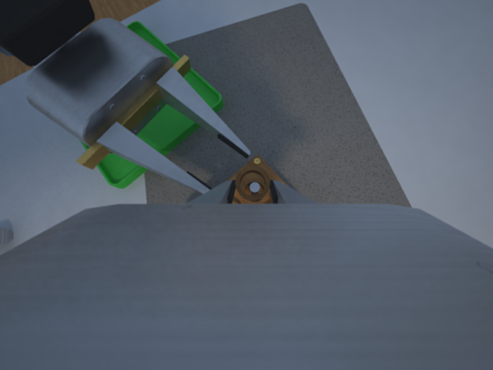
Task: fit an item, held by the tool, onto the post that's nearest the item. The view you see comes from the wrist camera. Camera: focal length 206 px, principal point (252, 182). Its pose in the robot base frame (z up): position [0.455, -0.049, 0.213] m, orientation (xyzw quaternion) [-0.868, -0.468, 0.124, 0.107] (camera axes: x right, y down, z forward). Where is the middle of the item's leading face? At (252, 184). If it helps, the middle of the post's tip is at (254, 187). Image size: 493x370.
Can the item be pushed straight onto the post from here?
Yes. It's lined up and straight, so guide it straight on.

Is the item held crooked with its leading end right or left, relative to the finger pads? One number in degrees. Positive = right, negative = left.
0

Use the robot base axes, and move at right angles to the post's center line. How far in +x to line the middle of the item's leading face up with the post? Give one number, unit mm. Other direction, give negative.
+2.1

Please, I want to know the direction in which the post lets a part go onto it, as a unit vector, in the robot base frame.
[-0.17, -0.03, -0.99]

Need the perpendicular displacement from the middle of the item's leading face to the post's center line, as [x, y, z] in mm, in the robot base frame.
[2.1, 0.6, -0.4]
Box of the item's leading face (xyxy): [236, 168, 269, 201]
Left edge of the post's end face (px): (249, 187)
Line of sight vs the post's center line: 9°
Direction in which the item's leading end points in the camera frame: [0.00, 0.18, 0.98]

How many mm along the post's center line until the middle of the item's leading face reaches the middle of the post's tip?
Unclear when looking along the axis: roughly 0 to 11 mm. A side view would help.
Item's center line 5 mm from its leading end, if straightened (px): (252, 183)
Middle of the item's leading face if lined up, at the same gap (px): (254, 186)
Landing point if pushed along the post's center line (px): (252, 185)
